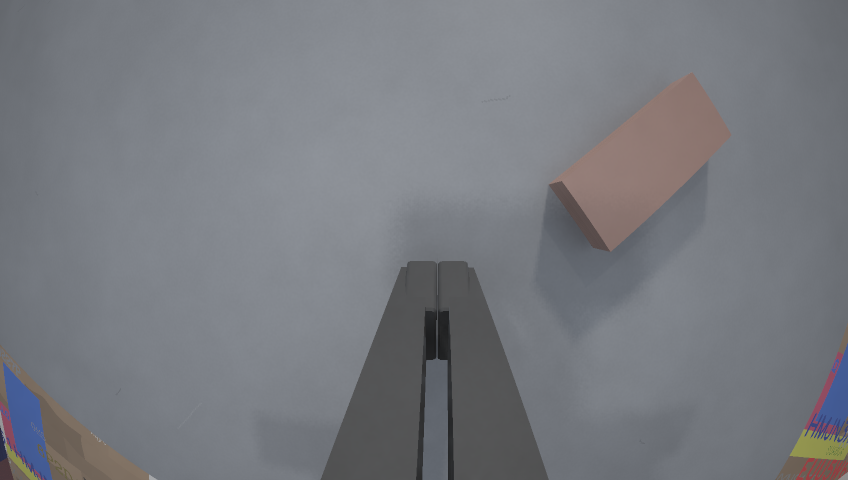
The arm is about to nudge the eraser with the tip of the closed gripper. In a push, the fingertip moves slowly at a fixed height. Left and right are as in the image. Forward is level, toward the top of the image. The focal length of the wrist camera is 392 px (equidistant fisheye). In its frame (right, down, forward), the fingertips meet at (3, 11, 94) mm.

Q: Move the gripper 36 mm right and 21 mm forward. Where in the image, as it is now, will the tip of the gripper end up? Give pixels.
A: (582, 200)

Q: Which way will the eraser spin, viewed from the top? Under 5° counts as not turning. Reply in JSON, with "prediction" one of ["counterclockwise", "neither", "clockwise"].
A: {"prediction": "neither"}
